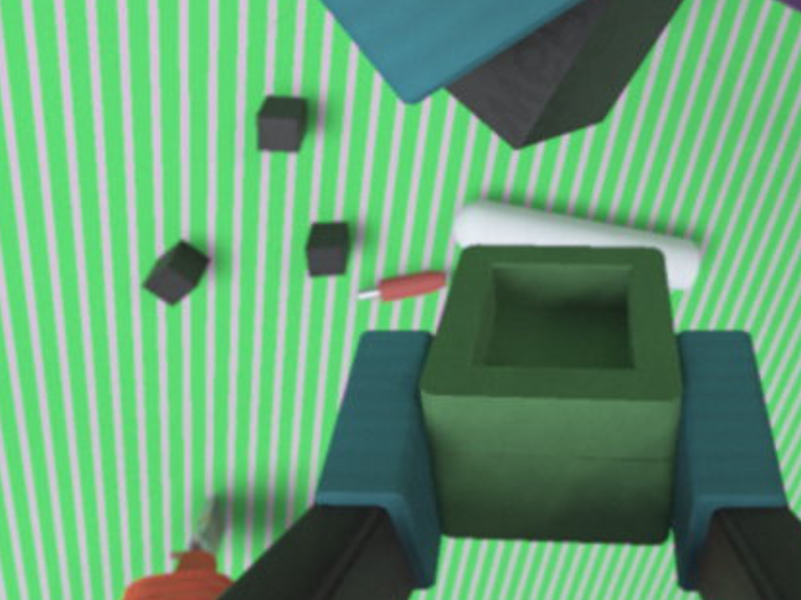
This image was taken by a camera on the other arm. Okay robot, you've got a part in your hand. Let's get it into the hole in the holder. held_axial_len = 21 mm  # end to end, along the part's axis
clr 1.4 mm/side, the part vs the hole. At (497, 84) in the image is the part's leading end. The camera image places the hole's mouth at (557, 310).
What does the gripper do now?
Swing the part's back end 30° left and 4° away from the camera, pivoting on its leading end. Twist it 29° counterclockwise, as seen from its back end. Move the part 5 mm right and 11 mm away from the camera. Then slide it straight in.

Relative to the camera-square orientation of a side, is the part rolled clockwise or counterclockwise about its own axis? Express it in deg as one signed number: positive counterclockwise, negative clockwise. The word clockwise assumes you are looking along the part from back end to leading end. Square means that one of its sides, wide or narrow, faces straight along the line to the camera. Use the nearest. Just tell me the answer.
-25
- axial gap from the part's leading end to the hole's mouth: 35 mm
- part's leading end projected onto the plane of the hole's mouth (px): (514, 375)
